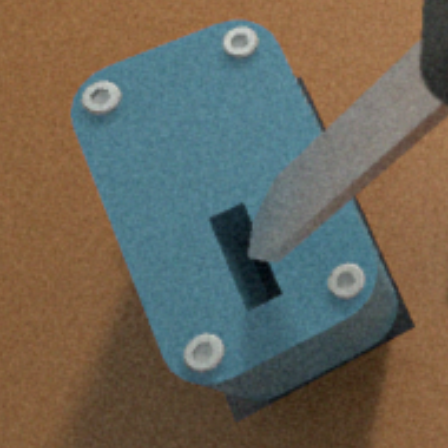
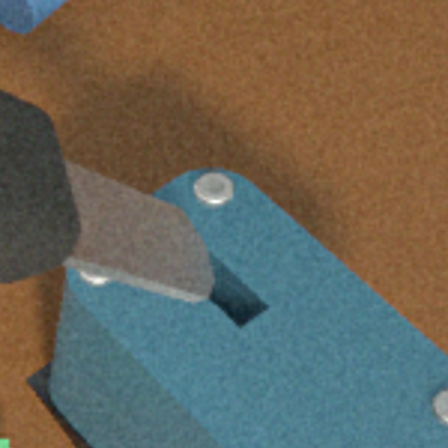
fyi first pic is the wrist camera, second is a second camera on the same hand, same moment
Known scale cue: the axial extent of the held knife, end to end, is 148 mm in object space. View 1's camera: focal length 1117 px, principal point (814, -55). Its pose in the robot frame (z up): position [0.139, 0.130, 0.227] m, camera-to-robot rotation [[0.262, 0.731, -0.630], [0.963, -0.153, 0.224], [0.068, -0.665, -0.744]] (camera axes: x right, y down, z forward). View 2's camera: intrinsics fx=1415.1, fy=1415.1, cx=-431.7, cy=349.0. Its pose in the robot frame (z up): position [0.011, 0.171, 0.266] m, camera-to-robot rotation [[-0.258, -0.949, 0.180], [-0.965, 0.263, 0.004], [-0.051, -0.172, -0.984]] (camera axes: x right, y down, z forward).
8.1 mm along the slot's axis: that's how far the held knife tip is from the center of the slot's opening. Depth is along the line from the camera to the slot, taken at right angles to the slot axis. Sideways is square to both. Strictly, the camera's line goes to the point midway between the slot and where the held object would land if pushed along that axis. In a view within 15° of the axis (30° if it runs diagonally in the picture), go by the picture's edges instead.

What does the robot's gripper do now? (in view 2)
Tilt the held knife's tail end 19° right and 28° farther from the camera, pivoting on its leading end. Turn it 28° counterclockwise, as seen from its tail end. Move the held knife 0.2 cm right and 0.2 cm farther from the camera. Then guide it straight in.
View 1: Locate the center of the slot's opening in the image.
(245, 256)
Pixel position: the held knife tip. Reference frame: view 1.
(254, 239)
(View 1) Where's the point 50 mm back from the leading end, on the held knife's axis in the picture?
(409, 98)
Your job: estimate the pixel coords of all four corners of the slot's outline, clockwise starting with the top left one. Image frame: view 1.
(208, 218), (243, 202), (282, 294), (246, 312)
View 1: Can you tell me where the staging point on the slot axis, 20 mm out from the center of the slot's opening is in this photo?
(219, 233)
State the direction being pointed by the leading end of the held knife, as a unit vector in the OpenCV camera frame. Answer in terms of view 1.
[-0.68, 0.53, 0.51]
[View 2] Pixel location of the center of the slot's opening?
(213, 278)
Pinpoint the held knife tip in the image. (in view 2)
(206, 262)
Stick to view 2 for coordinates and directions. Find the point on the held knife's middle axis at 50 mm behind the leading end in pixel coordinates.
(67, 213)
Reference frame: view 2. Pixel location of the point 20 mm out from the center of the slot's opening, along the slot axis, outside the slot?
(237, 211)
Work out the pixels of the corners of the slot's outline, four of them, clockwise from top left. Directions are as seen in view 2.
(158, 251), (188, 231), (270, 307), (239, 328)
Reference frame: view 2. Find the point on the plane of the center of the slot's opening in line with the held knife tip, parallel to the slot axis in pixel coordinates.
(197, 288)
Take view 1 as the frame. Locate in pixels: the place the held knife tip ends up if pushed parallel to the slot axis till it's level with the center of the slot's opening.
(263, 248)
